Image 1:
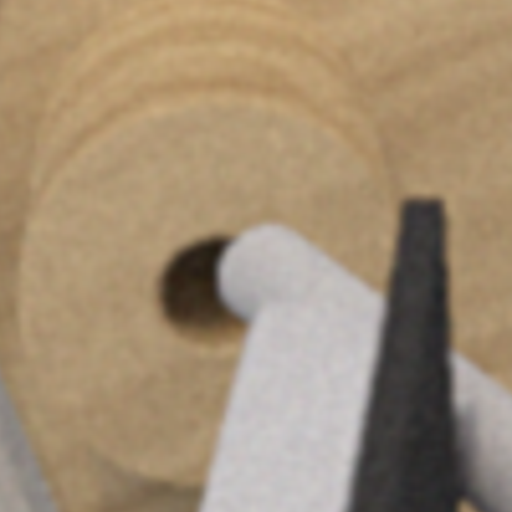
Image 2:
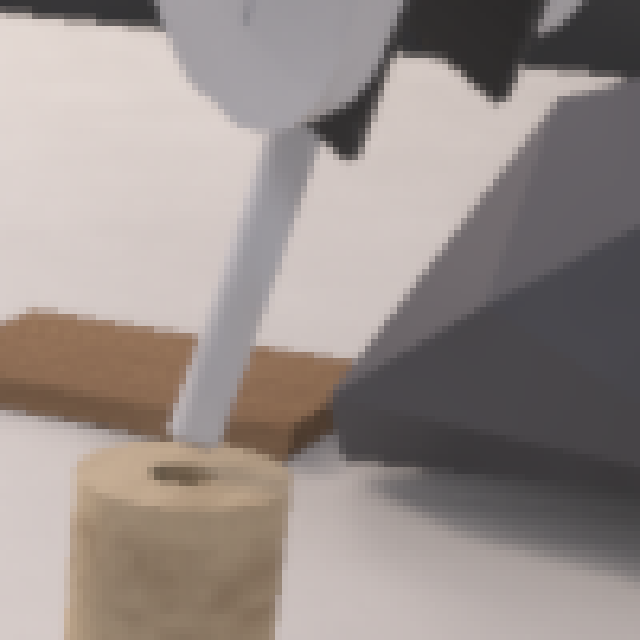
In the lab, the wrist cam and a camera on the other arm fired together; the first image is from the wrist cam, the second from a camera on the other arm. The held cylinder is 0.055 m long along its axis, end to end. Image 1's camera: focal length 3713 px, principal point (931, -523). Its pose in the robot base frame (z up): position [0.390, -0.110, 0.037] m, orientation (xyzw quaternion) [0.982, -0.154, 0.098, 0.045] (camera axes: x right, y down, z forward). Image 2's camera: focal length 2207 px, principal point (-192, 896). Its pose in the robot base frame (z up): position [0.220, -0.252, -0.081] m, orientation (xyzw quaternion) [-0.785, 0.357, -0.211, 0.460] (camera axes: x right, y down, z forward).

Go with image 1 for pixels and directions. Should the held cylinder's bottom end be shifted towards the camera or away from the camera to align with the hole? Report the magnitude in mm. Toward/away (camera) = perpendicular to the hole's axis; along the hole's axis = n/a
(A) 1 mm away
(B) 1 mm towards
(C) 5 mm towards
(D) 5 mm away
A
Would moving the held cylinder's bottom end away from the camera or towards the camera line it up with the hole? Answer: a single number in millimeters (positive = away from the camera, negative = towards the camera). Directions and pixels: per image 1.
1
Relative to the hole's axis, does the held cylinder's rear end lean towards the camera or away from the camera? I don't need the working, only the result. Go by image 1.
Away
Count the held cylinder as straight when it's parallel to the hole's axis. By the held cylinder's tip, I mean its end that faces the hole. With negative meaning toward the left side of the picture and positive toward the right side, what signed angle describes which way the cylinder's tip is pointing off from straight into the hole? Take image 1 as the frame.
-17°
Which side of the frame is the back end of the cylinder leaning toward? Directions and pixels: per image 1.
Right
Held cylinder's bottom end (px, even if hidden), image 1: (261, 269)
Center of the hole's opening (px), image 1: (216, 295)
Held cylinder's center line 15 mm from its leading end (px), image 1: (373, 357)
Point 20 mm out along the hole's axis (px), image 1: (224, 424)
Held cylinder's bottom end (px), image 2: (191, 444)
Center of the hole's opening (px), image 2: (183, 473)
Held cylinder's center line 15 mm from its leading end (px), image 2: (250, 269)
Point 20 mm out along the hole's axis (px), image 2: (204, 233)
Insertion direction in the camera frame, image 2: [0.00, 0.87, 0.49]
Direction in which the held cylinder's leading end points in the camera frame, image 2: [-0.26, 0.90, 0.35]
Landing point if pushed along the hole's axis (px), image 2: (189, 464)
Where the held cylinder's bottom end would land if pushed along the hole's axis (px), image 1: (260, 259)
